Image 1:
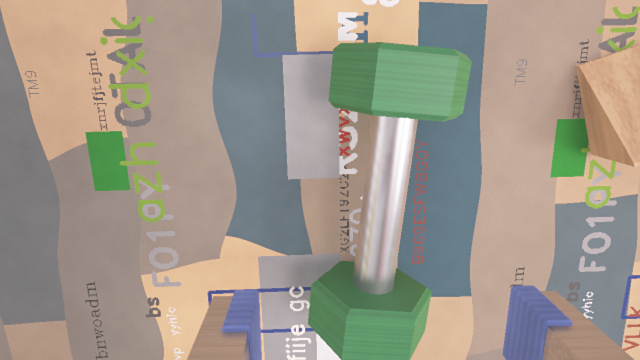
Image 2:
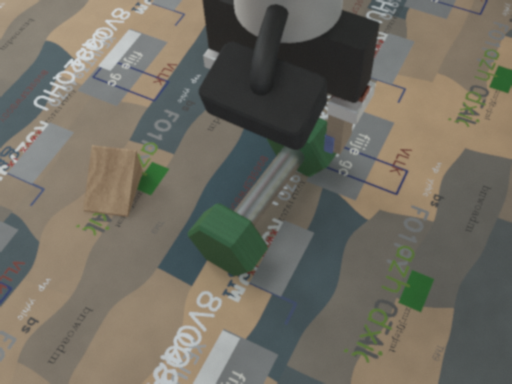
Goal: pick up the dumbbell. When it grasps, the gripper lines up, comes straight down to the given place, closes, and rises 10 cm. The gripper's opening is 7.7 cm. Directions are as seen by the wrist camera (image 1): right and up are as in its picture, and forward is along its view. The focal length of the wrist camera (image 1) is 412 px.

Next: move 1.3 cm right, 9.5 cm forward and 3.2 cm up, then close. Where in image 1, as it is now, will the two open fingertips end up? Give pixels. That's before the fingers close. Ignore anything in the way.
(310, 204) and (451, 202)

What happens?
It slips out of the fingers as they lift.

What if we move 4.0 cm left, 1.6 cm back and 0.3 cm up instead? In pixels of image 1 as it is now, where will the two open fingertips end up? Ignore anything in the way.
(103, 337) and (386, 332)
